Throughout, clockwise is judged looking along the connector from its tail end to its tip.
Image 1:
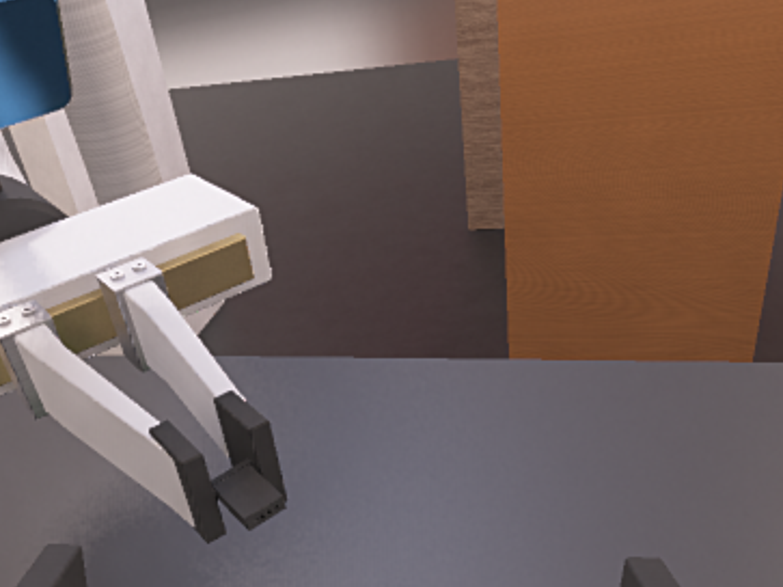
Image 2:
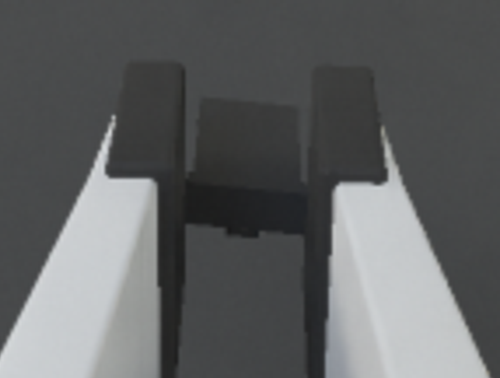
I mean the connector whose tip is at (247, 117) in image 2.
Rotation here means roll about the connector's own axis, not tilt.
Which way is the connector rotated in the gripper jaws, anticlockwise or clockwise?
clockwise
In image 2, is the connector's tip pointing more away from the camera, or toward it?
away
